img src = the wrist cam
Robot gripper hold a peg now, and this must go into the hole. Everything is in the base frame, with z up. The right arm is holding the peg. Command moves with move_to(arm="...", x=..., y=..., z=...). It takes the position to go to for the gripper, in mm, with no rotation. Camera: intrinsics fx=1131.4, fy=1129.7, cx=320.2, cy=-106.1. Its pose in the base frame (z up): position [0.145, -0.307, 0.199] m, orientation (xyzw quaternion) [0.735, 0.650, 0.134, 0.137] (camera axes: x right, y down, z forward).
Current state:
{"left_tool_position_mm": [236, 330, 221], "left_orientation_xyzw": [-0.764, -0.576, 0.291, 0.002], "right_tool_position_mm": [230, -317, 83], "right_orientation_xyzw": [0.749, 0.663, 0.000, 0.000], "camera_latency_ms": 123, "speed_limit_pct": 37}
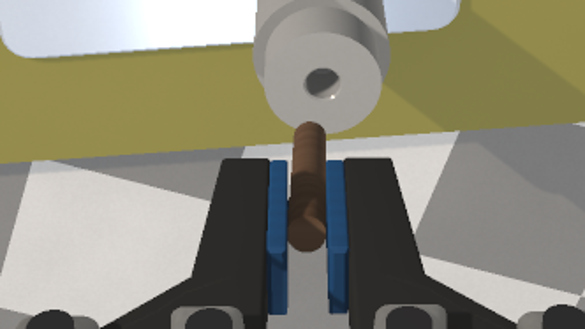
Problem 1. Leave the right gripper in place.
move_to(arm="right", x=230, y=-317, z=83)
